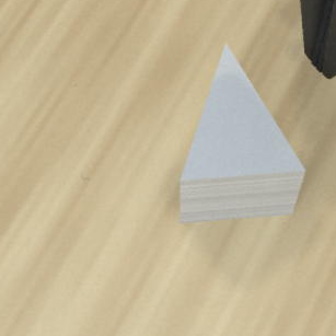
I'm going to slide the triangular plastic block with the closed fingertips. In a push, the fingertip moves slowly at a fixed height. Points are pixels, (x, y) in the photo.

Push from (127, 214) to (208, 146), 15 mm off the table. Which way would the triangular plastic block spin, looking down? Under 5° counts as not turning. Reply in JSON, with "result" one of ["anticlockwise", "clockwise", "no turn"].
{"result": "no turn"}
